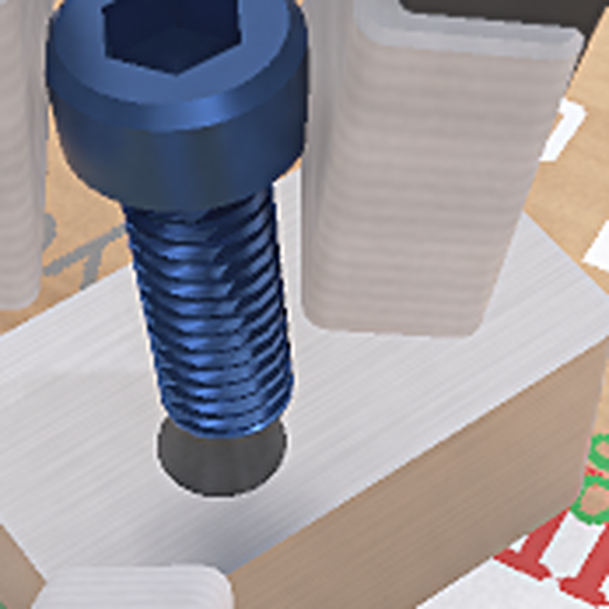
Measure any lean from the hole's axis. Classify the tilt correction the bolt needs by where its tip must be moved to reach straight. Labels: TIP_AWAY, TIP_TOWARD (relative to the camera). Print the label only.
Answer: TIP_AWAY
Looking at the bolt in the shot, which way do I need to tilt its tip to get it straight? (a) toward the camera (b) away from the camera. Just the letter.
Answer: b
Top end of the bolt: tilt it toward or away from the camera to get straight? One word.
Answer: toward
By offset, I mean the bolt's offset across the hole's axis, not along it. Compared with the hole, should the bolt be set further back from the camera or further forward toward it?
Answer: Further back
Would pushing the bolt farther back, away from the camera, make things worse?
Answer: No
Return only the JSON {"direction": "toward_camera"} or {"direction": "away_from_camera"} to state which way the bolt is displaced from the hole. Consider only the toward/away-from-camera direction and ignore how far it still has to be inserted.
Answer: {"direction": "toward_camera"}
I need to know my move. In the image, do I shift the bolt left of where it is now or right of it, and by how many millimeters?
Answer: Left of it, 0.9 mm
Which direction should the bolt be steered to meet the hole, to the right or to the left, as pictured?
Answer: It should be steered to the left.
